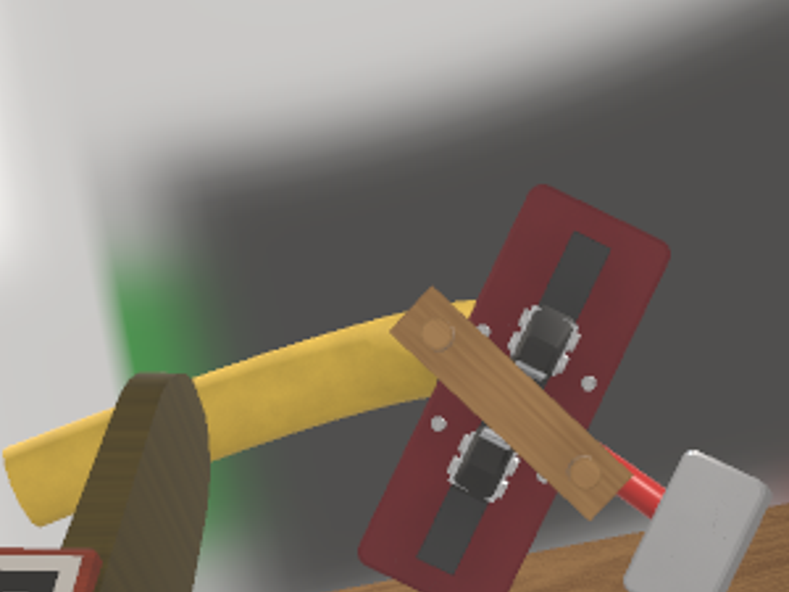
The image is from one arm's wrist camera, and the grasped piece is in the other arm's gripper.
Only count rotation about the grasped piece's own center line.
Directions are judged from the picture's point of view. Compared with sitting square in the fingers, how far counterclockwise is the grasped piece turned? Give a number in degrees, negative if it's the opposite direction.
-17.5
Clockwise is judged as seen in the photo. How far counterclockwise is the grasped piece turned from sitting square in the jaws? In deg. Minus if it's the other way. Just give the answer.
-17.5
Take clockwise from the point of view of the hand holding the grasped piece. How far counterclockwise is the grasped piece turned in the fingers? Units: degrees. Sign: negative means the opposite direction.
17.5
